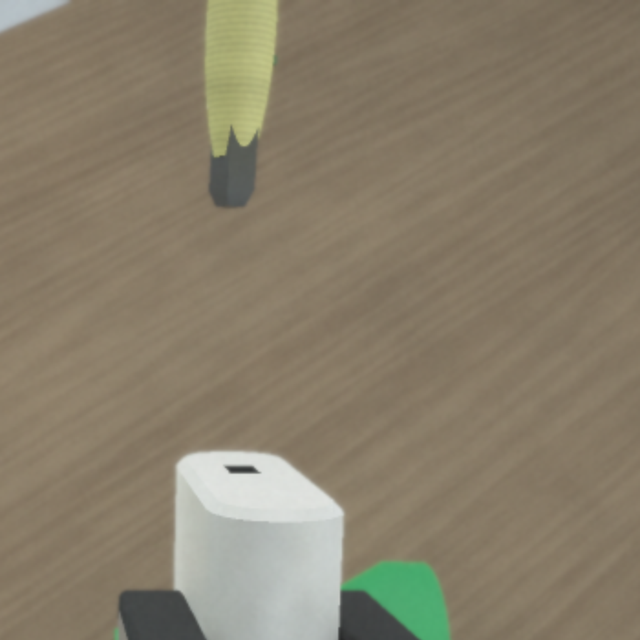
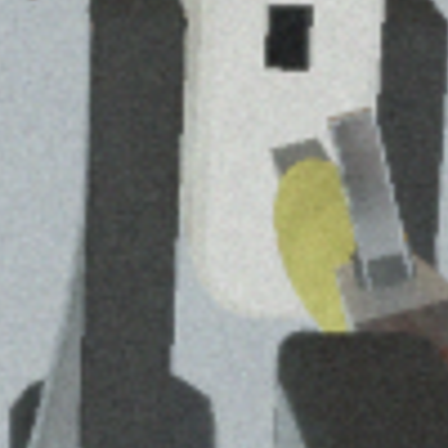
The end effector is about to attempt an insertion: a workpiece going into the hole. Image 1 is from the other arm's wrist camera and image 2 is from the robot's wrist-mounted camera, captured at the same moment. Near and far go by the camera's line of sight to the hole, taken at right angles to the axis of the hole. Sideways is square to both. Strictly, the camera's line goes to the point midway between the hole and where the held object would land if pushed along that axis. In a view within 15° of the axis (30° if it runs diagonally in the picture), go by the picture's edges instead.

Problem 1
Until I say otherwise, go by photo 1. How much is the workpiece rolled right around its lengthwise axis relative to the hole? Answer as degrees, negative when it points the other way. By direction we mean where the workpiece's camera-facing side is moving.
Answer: 16
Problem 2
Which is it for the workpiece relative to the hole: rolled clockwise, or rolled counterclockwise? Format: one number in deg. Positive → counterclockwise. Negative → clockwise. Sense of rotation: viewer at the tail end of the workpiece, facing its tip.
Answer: 16
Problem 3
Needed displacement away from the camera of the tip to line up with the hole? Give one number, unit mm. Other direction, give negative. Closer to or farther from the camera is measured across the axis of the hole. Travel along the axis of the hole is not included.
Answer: 2
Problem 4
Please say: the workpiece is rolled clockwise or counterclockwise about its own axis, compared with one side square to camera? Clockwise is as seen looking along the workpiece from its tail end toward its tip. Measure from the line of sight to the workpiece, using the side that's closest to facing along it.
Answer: counterclockwise
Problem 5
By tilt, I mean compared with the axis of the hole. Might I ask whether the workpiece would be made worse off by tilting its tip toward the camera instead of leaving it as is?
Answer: Yes
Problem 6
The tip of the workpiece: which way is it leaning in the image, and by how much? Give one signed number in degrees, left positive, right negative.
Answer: 2°
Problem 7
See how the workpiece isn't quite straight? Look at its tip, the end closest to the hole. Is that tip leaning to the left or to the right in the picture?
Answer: Left
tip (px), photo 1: [230, 207]
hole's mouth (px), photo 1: [241, 469]
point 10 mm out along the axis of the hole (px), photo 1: [243, 379]
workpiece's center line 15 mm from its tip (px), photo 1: [238, 62]
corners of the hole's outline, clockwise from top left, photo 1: [222, 465], [252, 465], [261, 473], [229, 473]
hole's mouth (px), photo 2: [288, 37]
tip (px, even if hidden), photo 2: [298, 170]
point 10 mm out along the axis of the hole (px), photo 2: [303, 73]
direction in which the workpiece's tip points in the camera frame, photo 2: [-0.04, -0.22, 0.97]
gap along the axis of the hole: 29 mm
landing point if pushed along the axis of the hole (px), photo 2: [257, 54]
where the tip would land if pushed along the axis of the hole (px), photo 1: [223, 471]
